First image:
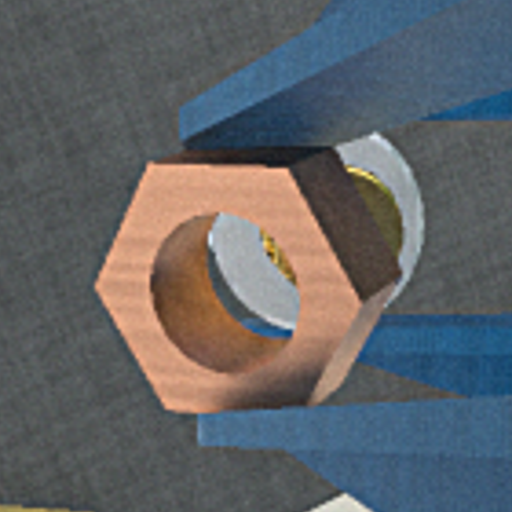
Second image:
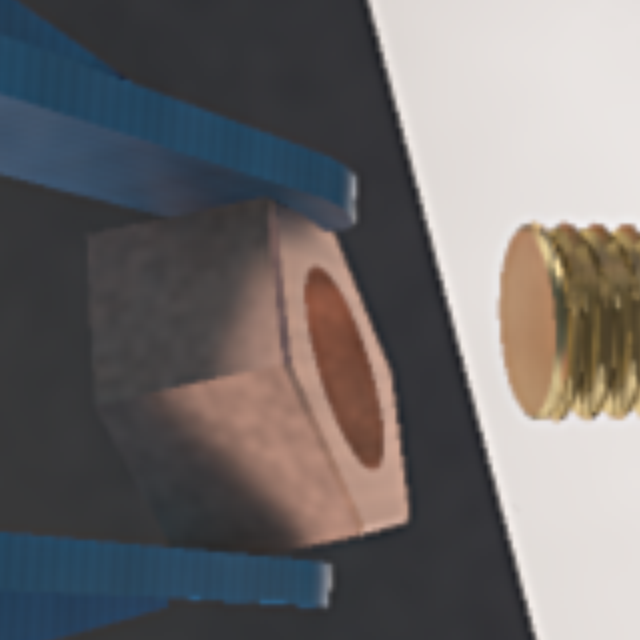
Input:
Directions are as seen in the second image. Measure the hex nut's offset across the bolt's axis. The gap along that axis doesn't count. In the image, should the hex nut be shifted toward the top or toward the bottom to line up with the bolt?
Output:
Toward the top
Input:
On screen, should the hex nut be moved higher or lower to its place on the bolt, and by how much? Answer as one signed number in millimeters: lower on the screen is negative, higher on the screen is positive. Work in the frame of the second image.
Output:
+2.2 mm
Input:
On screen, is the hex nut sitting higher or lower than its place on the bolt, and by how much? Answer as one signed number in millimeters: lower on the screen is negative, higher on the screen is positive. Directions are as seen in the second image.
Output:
-2.2 mm
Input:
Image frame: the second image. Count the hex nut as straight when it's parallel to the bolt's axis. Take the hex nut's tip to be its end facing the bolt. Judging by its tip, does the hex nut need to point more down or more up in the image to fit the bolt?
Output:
down
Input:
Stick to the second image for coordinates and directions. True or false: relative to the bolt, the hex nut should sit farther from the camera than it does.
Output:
False
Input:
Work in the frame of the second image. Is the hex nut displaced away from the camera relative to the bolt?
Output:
Yes
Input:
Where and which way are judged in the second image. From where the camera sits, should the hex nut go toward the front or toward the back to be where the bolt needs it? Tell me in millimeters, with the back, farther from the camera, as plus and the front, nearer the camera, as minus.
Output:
-4.9 mm
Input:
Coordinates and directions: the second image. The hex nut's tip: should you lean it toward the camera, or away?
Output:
away
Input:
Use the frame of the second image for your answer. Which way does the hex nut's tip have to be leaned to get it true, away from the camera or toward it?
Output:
Away
